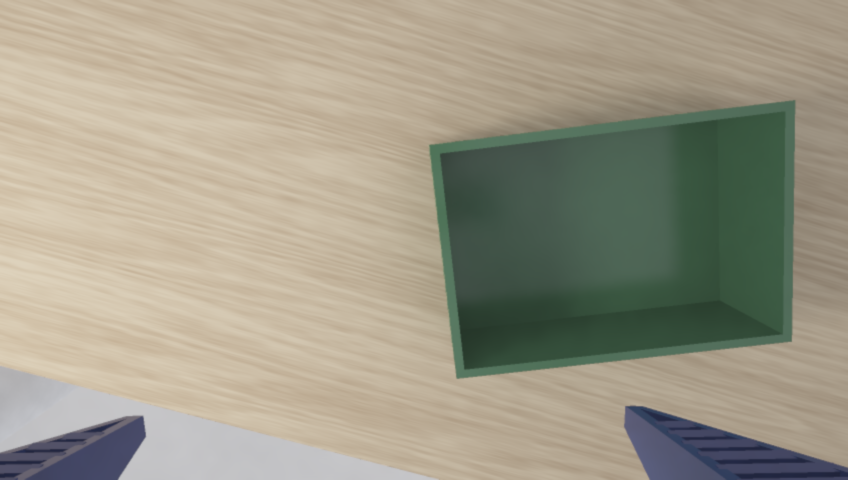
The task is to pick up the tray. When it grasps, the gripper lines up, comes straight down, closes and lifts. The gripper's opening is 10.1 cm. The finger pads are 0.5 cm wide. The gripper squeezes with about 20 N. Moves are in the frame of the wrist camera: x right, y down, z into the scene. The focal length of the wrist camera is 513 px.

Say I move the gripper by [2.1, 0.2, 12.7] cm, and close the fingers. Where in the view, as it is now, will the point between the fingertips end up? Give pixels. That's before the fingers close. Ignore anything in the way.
[450, 326]

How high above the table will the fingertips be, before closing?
4.6 cm

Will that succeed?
Yes.

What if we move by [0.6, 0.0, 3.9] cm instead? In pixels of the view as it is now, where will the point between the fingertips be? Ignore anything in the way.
[416, 373]

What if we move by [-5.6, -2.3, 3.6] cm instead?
[195, 292]

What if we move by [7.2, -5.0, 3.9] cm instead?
[646, 200]

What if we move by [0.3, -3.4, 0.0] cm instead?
[396, 258]

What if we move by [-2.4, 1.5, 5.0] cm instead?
[318, 414]

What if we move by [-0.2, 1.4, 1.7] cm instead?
[383, 454]

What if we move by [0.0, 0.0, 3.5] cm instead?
[393, 377]

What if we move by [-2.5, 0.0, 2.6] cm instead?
[297, 386]
